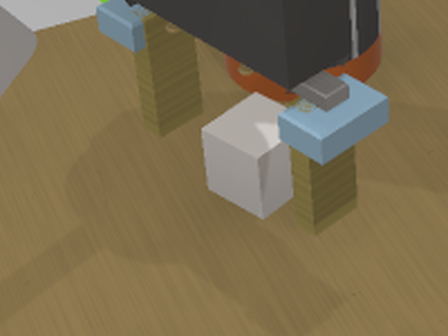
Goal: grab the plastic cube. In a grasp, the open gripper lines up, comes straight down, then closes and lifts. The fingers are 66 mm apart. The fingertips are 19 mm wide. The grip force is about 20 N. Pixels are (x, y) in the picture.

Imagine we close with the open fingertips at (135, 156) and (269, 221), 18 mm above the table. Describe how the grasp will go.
The fingers miss it, and close on air.
